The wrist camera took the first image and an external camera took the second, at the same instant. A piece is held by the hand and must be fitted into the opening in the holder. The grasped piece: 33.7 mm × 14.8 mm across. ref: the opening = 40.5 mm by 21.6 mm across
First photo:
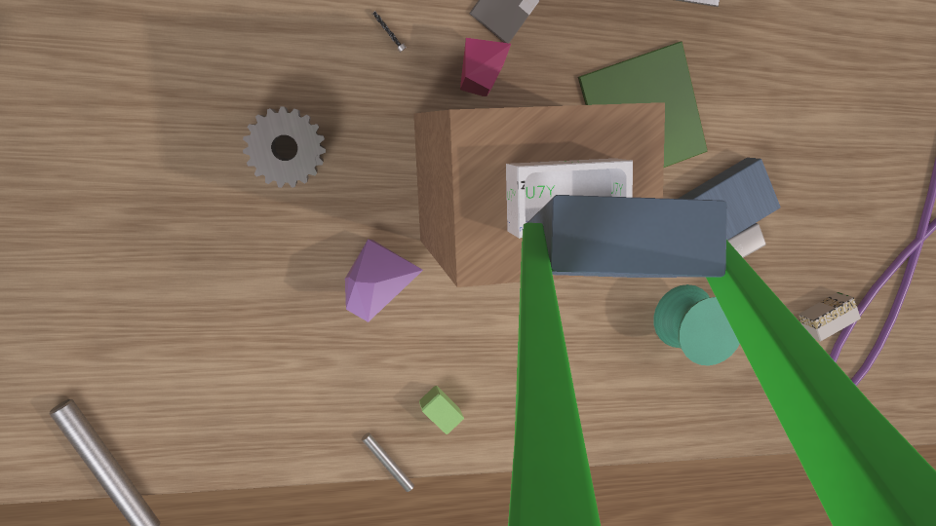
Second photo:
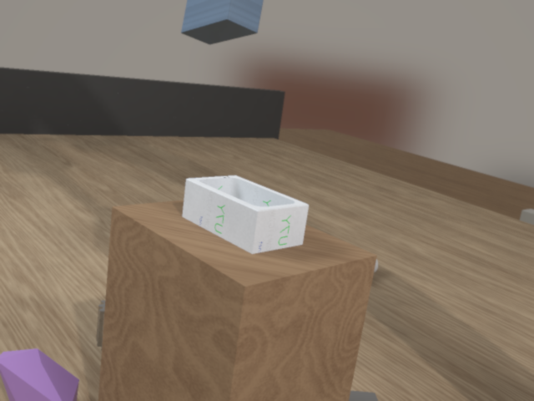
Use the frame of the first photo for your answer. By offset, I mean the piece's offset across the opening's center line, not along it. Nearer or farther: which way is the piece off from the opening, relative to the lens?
Nearer
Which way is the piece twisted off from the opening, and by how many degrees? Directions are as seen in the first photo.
Clockwise, 5°
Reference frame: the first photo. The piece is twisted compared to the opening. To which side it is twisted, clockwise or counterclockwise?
Clockwise
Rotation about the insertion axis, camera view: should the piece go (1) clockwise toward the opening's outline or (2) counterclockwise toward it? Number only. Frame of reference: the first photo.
2
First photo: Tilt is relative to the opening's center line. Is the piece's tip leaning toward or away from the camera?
It's leaning away from the camera.
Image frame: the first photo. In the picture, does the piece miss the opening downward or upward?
It misses downward in the picture.
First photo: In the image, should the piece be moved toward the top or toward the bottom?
Top
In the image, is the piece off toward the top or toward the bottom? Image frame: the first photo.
Bottom
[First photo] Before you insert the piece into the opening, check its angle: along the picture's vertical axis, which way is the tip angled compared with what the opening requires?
Down
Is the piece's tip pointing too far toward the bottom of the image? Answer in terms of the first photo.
Yes
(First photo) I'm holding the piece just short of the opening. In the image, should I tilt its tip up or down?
Up
